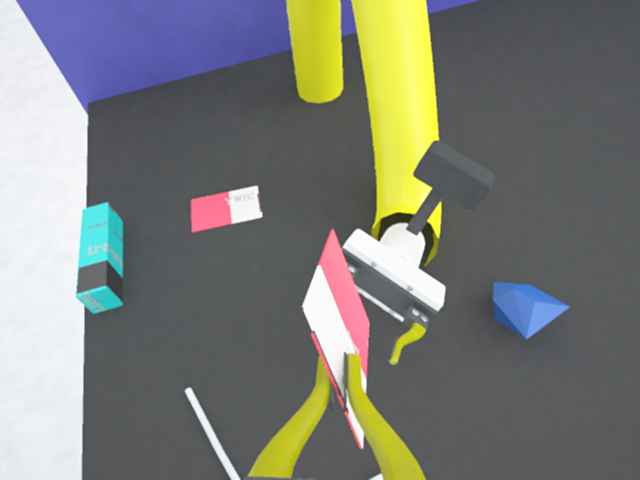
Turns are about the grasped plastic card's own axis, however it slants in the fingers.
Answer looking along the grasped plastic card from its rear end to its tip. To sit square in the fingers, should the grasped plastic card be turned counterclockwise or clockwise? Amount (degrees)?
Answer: clockwise, 20 degrees

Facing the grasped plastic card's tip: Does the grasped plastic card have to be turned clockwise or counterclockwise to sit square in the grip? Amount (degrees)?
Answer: counterclockwise, 20 degrees

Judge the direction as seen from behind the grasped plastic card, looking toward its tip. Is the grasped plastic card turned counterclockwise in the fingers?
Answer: yes
